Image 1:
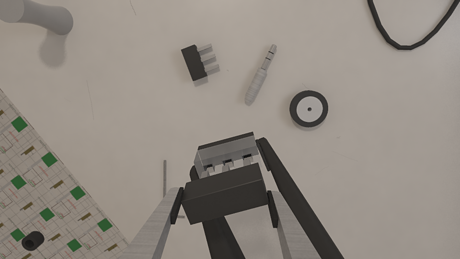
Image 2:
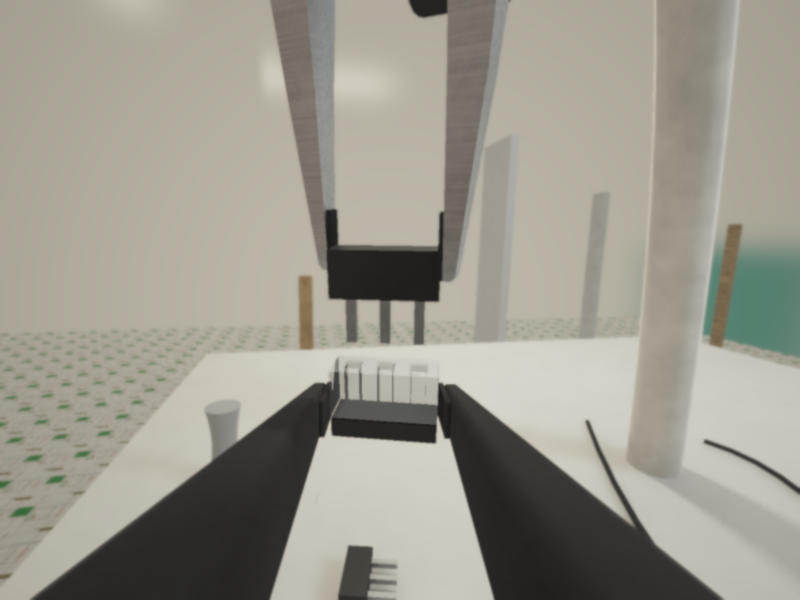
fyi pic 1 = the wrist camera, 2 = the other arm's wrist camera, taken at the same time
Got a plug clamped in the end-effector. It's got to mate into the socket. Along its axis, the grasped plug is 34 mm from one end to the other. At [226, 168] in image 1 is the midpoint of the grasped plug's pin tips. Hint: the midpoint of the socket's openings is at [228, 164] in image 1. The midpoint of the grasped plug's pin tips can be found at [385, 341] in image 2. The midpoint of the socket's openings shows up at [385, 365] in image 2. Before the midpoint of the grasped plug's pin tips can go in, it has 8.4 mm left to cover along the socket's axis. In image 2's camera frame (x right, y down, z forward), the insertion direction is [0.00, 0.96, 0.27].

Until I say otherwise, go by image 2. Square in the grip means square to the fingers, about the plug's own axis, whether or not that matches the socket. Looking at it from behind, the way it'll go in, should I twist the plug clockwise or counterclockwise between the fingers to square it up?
clockwise
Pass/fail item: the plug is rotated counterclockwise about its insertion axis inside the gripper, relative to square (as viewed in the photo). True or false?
True
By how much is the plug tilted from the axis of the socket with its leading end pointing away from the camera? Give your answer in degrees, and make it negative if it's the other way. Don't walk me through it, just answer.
0
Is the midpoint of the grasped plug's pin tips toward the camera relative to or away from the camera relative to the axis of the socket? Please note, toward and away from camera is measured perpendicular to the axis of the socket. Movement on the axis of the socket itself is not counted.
away
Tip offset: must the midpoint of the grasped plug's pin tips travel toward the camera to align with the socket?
yes
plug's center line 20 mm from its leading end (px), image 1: [225, 186]
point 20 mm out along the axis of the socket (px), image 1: [227, 181]
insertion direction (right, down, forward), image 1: [0.00, -0.31, 0.95]
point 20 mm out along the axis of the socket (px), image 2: [385, 312]
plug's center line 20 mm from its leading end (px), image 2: [385, 287]
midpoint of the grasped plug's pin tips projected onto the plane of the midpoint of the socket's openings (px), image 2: [385, 363]
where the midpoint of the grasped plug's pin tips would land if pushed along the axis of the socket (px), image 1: [226, 161]
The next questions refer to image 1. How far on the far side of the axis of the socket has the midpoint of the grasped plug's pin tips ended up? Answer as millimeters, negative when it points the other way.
-1.9
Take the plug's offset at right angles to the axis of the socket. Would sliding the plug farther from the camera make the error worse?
No
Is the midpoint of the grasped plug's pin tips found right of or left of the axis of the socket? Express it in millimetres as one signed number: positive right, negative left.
-0.9
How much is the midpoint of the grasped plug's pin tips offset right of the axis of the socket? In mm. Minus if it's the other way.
-0.9
